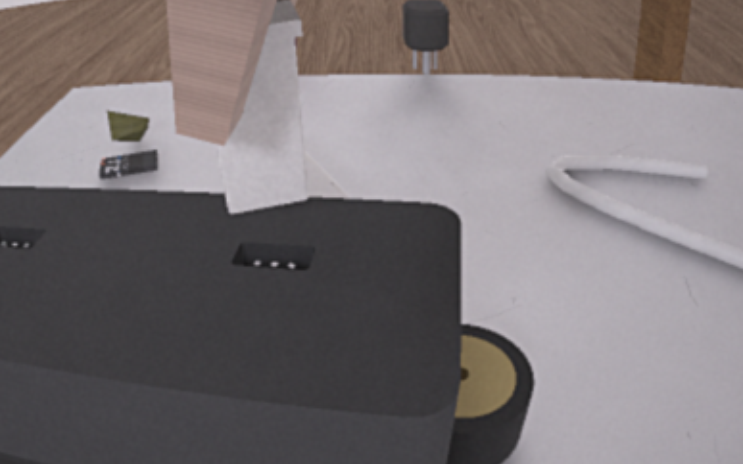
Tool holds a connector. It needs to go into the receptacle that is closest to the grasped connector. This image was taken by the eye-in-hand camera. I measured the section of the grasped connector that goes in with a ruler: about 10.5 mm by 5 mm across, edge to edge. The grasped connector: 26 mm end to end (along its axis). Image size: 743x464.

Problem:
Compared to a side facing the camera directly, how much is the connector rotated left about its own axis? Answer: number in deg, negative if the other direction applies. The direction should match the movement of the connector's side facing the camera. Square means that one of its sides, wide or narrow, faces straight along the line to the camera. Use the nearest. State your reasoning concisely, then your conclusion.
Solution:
Across its tip, its midline runs from (227, 203) to (304, 188)
Square to the camera, that would run from (226, 201) to (305, 190)
So it's rolled about 5° right
So: -5

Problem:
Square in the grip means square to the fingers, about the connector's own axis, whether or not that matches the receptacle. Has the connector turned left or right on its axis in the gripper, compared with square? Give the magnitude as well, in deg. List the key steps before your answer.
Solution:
Across its tip, its midline runs from (227, 203) to (304, 188)
Square in the fingers, that would run from (228, 192) to (304, 198)
So it's rolled about 22° right
So: right, 22°

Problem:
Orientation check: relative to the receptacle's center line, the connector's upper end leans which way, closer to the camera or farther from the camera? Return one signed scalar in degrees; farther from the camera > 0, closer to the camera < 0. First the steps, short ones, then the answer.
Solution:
Tip at (266, 195)
10 mm back along its center line: (257, 135)
If it were straight, that would be at (258, 127)
The difference has a component of 6.6 px closer to the camera
At about 3.28 px/mm, that's 6.6 / 3.28 = 2.0 mm
Its upper end leans asin(2.0 / 10) = 12° that way, so its tip points farther from the camera
So: -12

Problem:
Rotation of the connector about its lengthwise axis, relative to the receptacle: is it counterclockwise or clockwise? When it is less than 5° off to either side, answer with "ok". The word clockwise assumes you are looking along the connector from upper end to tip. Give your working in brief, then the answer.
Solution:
Across its tip, its midline runs from (227, 203) to (304, 188)
Matched to the receptacle, that would run from (228, 192) to (304, 198)
So it's rolled about 22° counterclockwise
So: counterclockwise
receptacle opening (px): (273, 255)
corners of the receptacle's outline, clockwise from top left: (240, 241), (316, 246), (308, 270), (229, 265)
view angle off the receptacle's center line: 55°
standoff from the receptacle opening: 9.9 mm
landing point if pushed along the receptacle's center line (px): (272, 256)
